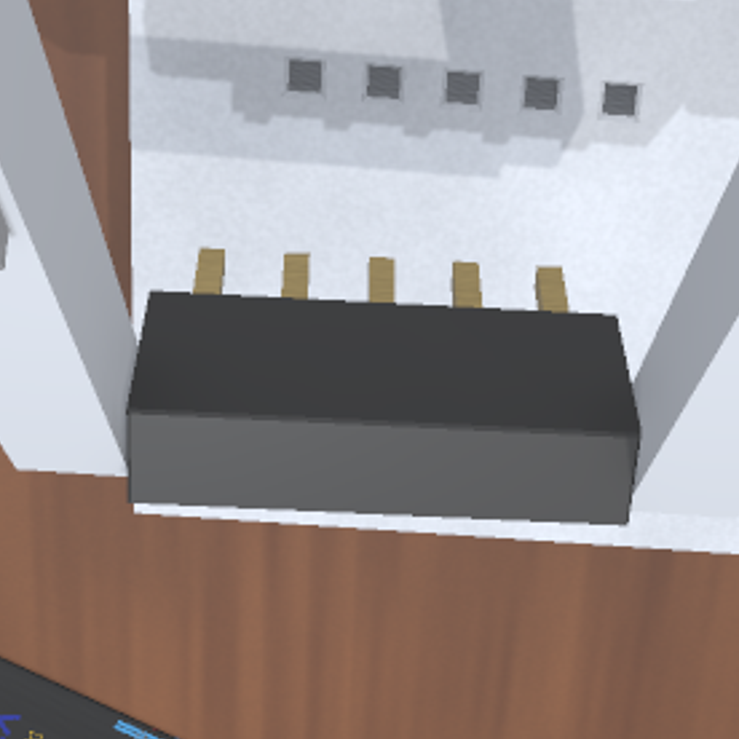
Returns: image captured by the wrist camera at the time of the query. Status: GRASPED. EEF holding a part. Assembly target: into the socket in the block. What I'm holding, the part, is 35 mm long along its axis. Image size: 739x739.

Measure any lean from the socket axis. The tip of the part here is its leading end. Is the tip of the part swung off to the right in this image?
No.
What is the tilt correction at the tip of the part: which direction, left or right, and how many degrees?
Right, 2°
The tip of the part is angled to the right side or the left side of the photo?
It is angled to the left side.
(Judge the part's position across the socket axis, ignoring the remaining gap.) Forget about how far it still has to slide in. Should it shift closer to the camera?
Yes
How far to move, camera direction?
10.2 mm toward the camera.
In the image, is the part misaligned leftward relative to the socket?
Yes
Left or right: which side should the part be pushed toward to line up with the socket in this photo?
right
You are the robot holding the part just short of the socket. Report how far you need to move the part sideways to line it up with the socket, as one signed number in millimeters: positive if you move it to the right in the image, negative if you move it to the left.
+7.2 mm
